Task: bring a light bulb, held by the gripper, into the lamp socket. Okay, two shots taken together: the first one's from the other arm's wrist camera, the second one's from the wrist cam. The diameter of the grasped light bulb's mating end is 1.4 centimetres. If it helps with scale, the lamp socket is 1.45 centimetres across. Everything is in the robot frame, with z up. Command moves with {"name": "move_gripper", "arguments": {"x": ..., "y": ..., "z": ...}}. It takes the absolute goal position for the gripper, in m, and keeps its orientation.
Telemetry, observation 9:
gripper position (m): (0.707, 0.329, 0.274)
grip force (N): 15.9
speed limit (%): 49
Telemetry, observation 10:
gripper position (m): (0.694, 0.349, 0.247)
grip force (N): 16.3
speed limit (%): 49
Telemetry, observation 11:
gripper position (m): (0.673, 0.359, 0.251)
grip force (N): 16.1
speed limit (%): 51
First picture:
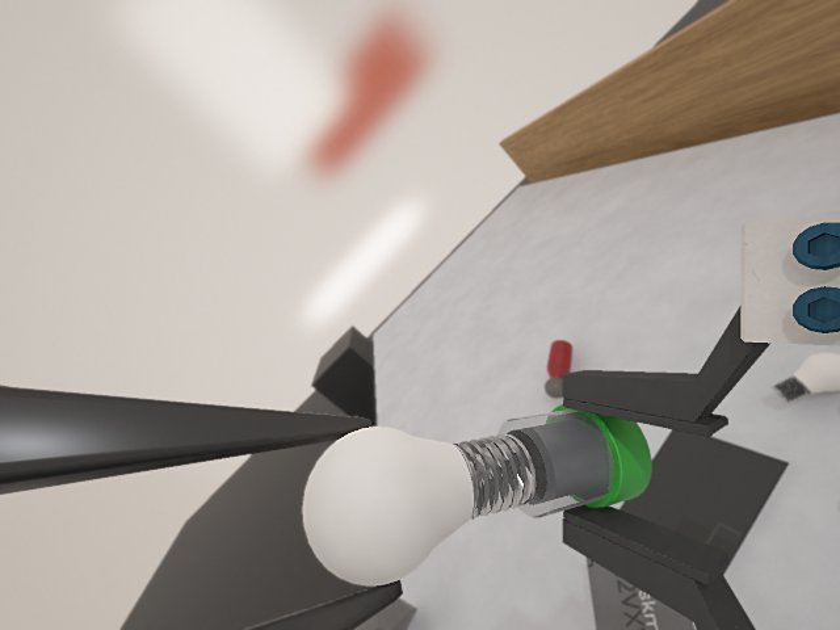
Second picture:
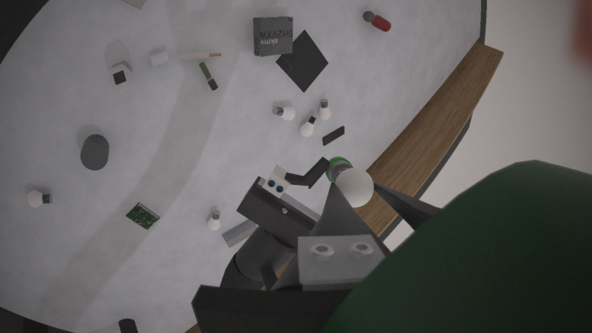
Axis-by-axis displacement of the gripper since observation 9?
(-0.034, 0.030, -0.023)
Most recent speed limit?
51%
